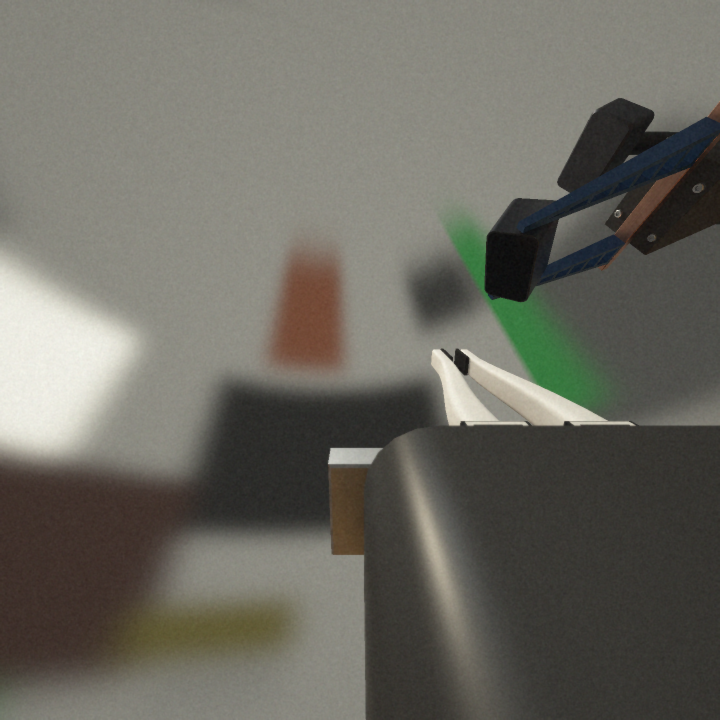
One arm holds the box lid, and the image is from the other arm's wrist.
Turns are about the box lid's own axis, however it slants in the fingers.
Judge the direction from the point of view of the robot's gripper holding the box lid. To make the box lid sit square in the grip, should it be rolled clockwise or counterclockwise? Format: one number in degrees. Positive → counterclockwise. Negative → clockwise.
14
